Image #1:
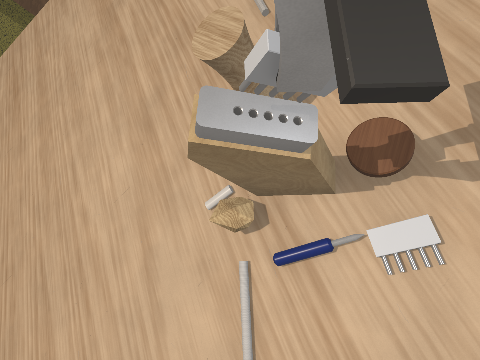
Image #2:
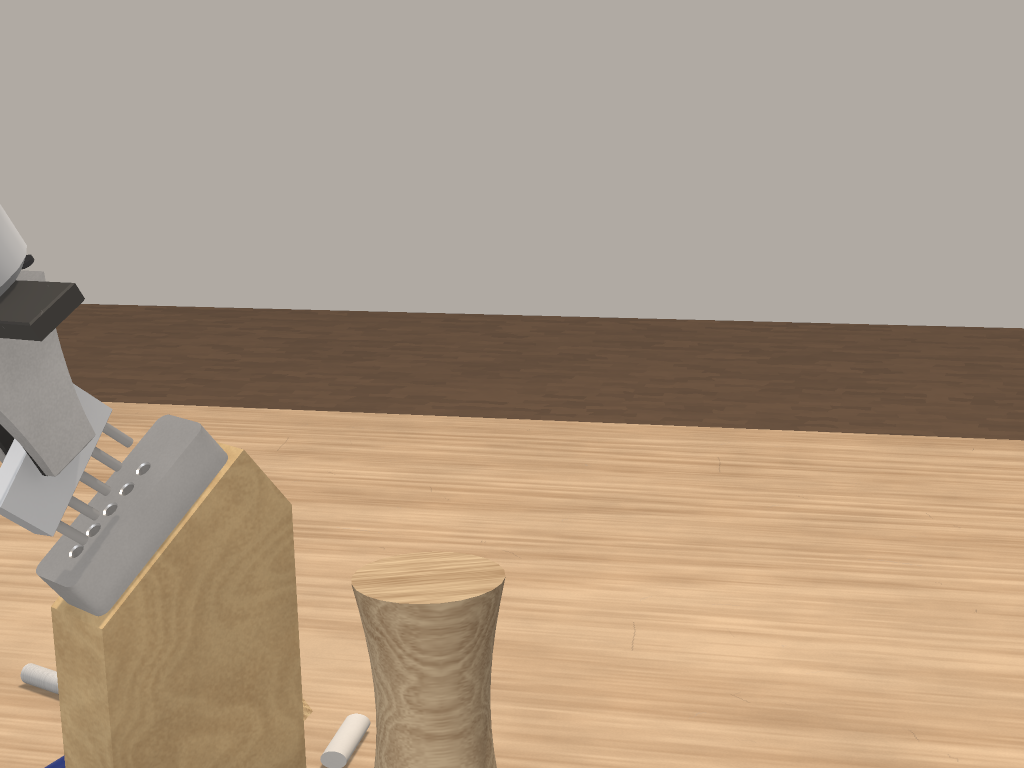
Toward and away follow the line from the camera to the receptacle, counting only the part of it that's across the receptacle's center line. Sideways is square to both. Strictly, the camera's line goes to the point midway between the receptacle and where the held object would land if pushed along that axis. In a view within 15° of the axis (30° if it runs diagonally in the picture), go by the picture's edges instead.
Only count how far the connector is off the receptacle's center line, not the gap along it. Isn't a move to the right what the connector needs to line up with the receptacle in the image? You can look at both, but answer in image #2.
No
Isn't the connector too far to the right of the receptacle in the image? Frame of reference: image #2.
Yes
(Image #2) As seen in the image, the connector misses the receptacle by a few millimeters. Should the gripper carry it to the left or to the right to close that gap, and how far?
To the left, 3.1 mm
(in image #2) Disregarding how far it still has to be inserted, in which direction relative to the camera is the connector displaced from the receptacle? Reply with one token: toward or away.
toward
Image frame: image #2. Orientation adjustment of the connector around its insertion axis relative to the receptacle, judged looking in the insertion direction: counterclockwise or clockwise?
clockwise
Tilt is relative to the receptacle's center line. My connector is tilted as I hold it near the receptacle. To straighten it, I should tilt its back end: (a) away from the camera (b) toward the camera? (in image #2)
a
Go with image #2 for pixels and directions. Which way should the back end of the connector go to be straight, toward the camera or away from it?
Away from the camera, by 3°.
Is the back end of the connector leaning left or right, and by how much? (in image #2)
Left, 12°
